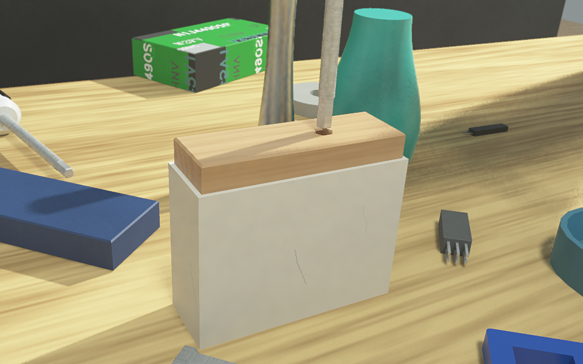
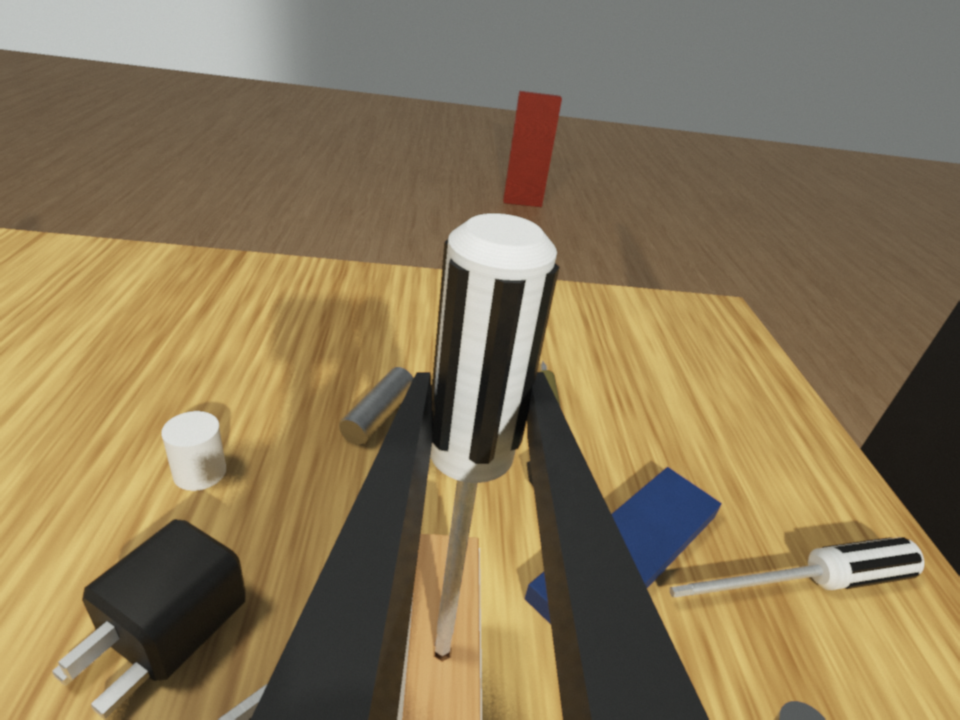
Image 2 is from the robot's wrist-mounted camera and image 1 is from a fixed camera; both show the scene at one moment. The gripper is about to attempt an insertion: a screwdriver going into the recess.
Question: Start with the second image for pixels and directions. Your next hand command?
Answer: It's lined up and straight, so slide it straight in.
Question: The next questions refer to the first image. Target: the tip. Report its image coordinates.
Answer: [323, 126]
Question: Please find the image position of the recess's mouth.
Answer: [323, 131]
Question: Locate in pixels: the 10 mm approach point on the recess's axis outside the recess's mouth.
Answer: [325, 102]
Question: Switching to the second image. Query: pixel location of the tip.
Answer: [442, 648]
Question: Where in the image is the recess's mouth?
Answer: [442, 651]
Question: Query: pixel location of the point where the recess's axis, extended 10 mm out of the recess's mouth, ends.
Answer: [445, 634]
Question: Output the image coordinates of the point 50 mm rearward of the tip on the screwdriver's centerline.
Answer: [457, 549]
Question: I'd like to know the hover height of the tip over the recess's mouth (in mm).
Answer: 1.9 mm
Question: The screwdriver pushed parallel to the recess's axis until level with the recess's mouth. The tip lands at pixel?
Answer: [441, 651]
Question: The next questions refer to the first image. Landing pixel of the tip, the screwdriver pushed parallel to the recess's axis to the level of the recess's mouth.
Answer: [323, 131]
